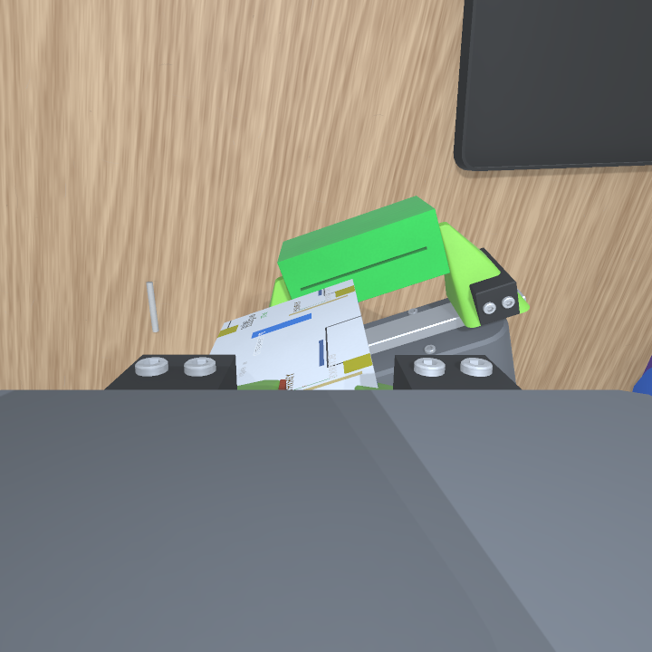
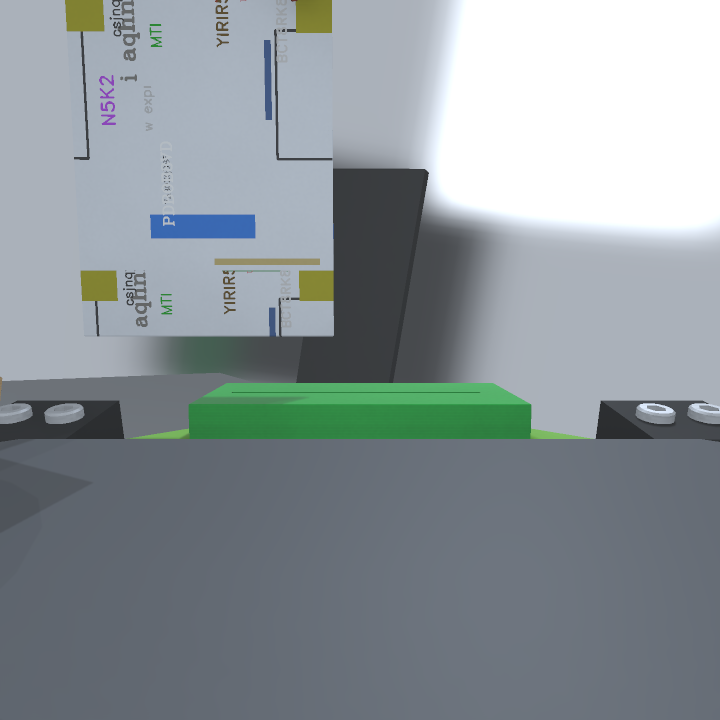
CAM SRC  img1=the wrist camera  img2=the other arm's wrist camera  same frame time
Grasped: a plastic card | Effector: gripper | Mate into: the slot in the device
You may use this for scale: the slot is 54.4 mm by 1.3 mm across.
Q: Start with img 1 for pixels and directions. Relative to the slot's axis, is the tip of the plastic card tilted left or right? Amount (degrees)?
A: 0°
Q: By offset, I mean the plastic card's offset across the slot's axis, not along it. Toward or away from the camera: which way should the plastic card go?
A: Toward the camera
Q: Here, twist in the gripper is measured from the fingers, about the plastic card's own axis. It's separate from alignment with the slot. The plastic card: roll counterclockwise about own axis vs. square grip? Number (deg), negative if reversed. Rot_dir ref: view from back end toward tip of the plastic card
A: 20
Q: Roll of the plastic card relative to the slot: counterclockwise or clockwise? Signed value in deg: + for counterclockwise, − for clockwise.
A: 1
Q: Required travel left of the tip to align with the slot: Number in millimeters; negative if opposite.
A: -30.9
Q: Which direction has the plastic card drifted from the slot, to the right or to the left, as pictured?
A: It has drifted to the left.
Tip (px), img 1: [287, 302]
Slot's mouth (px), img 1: [362, 269]
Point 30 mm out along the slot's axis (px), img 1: [370, 294]
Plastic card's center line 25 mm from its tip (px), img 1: [283, 328]
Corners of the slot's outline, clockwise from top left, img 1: [302, 287], [424, 247], [424, 250], [303, 290]
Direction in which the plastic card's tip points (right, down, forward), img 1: [-0.02, -0.41, 0.91]
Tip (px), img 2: [209, 336]
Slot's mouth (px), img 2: [356, 392]
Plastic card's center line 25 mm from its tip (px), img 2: [206, 219]
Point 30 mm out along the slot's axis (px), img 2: [355, 253]
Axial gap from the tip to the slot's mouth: 12.2 mm
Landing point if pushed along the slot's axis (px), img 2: [211, 391]
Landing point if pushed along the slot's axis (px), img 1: [289, 291]
